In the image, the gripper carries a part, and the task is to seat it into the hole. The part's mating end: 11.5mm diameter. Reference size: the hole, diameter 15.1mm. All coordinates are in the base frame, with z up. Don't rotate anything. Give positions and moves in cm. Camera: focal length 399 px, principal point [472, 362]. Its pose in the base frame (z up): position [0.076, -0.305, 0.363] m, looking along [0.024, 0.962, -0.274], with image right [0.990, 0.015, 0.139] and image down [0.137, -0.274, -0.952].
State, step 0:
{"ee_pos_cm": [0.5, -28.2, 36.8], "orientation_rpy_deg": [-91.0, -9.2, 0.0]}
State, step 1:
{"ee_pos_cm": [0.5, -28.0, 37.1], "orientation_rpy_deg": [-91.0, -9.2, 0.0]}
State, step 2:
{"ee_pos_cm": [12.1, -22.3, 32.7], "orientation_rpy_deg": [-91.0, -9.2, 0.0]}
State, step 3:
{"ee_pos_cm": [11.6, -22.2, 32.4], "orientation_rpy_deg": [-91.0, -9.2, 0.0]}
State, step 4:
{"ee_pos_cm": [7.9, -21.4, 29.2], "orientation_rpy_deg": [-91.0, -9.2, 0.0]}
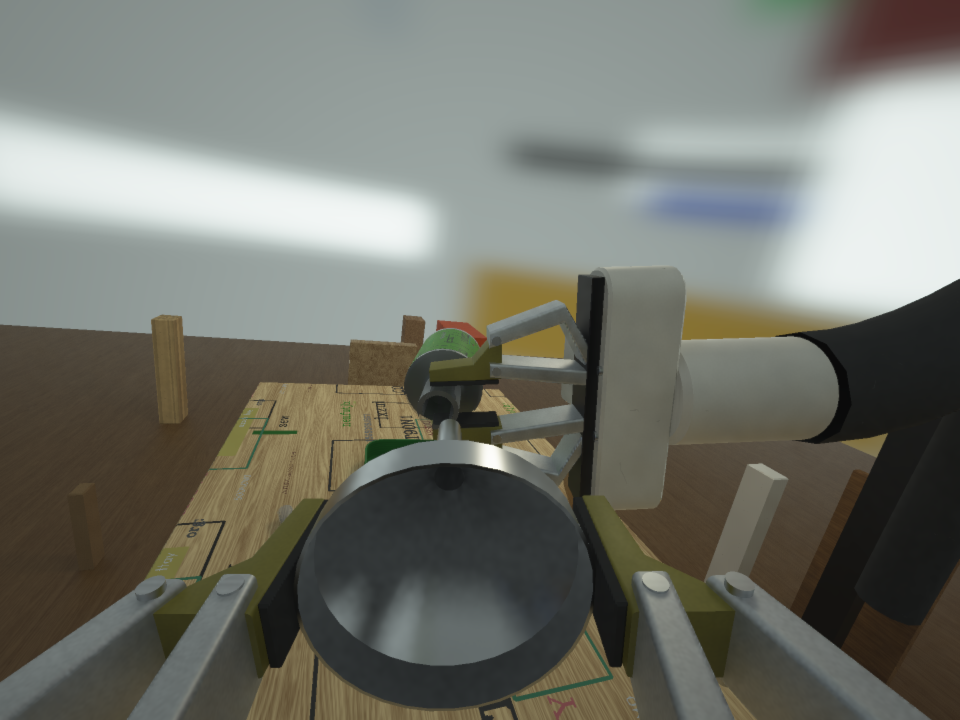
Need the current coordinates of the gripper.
[7.9, -21.4, 29.2]
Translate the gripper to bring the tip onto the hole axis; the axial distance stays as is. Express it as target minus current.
[-0.7, 0.0, -0.3]
